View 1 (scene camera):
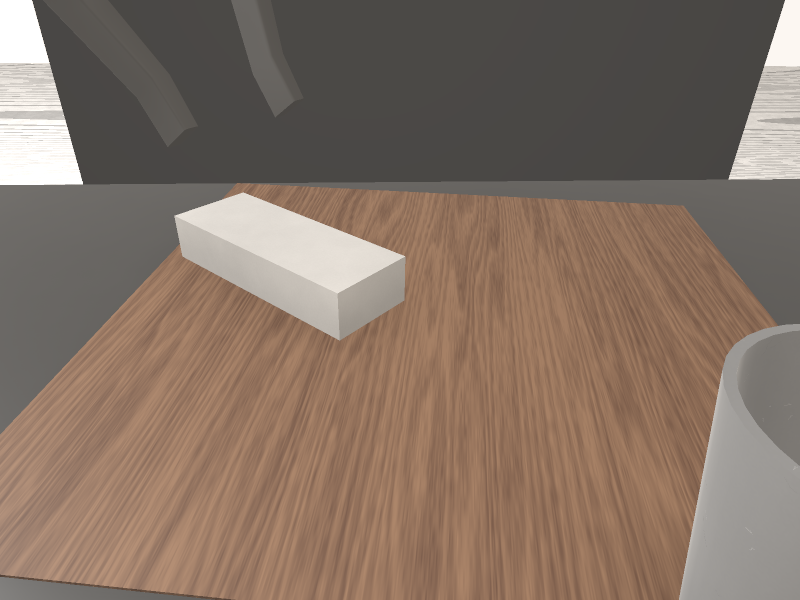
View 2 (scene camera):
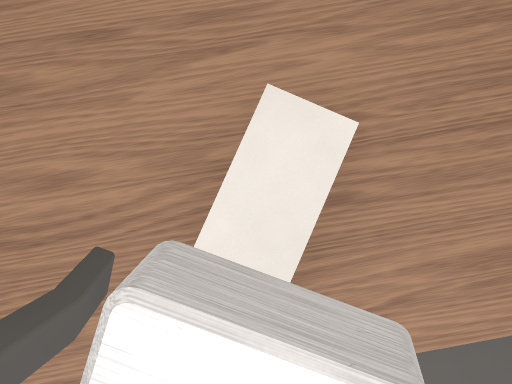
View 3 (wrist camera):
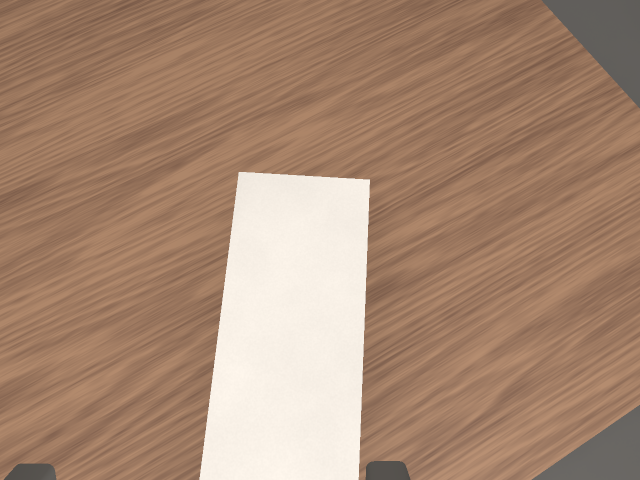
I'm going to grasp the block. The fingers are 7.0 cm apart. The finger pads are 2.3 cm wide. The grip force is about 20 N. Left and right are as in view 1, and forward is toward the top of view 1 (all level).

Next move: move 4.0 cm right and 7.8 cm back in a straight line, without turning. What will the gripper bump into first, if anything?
Nothing
